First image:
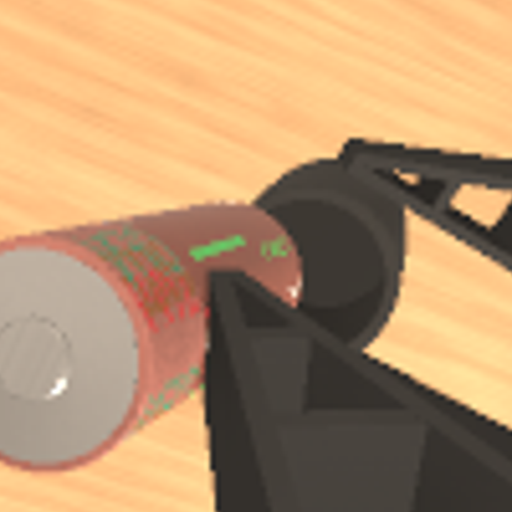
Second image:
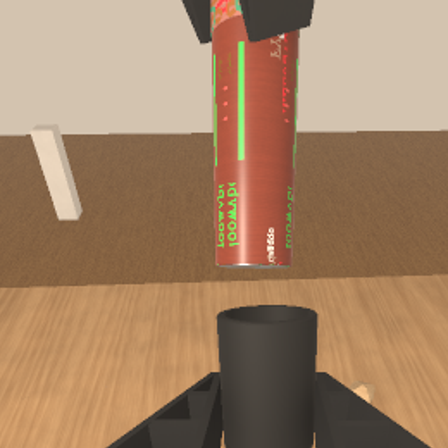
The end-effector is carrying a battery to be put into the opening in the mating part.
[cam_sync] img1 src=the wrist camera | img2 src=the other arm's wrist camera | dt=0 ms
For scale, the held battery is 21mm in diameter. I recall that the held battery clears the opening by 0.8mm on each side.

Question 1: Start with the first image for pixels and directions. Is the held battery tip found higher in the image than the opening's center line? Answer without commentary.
Yes

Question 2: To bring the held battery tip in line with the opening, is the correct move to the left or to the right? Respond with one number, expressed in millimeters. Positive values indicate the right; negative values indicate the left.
9.9

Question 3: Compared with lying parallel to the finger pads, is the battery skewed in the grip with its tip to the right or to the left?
Right

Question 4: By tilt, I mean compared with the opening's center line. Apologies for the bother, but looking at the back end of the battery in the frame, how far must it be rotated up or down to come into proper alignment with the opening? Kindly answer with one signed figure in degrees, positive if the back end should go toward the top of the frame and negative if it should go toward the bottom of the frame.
-5°

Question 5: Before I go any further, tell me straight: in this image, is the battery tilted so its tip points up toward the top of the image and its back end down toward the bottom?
No

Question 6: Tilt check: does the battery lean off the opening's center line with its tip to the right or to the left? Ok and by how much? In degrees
5° right

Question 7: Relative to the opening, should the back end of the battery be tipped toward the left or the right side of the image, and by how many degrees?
Toward the right side, 5 degrees
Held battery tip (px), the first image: (226, 278)
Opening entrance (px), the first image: (305, 279)
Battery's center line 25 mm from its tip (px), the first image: (176, 299)
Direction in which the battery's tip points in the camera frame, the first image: [0.33, -0.23, 0.92]
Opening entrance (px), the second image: (267, 313)
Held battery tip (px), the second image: (253, 267)
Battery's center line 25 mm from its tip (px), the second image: (254, 164)
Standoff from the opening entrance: 10.9 mm
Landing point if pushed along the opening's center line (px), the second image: (254, 307)
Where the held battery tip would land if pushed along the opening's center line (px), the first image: (237, 264)
